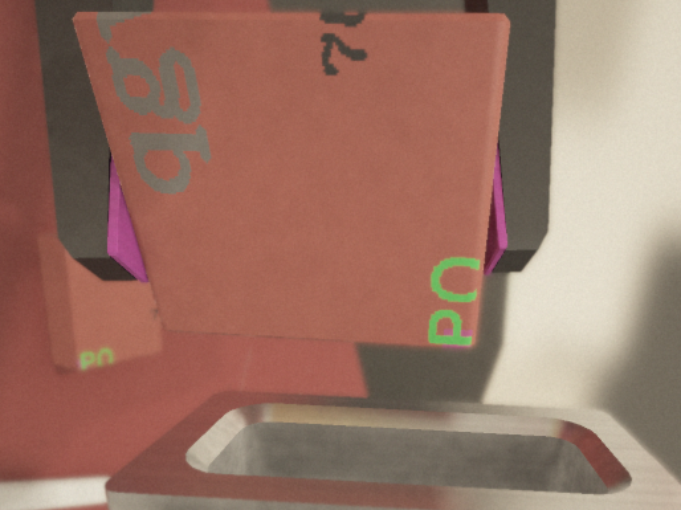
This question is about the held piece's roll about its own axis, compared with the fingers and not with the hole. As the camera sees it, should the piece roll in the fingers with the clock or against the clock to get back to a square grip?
against the clock
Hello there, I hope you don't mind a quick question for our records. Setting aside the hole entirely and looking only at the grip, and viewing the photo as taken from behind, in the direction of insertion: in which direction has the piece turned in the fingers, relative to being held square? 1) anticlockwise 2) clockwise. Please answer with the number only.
2
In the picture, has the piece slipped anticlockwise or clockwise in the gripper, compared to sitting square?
clockwise
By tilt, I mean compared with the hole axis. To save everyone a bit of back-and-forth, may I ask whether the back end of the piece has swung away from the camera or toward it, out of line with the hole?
Toward
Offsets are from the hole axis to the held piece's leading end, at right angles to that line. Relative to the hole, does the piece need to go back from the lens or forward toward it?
Forward toward the lens, 13 mm.
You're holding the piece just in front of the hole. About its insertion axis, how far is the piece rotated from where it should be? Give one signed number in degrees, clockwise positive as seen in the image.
+3°
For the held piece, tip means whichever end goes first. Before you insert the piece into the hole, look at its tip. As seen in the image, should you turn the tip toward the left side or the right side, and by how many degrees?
The left side, 3 degrees
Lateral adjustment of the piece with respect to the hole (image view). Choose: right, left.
Right
